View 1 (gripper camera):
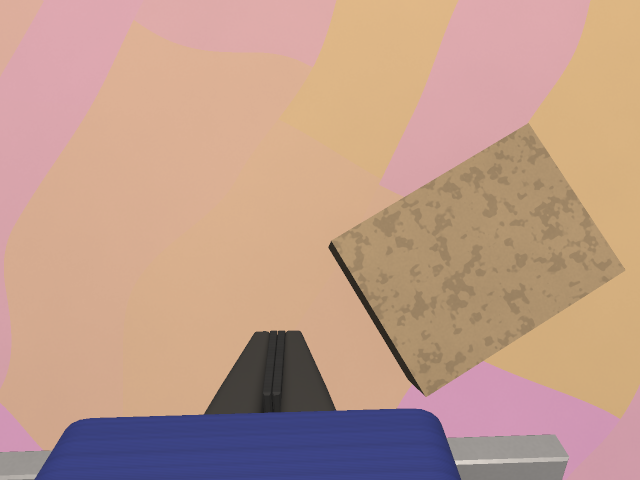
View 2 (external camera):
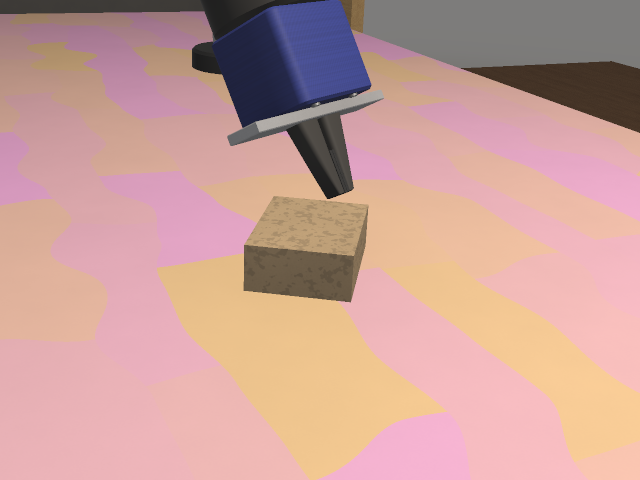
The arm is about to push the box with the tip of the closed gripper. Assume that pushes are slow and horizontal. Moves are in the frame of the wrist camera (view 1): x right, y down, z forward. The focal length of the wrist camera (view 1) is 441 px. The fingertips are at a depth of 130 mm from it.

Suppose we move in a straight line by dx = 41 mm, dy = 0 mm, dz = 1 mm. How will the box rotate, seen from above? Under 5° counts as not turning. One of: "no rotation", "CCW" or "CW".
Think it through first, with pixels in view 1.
The push goes from (278, 345) to (418, 343).
In view 1, it goes mostly right.
The center of mass is at (464, 257). Projected to the push's height, it's at (471, 256).
The push's line passes below the center of mass.
Pushing right, below the center of mass, turns it counterclockwise.
Answer: CCW
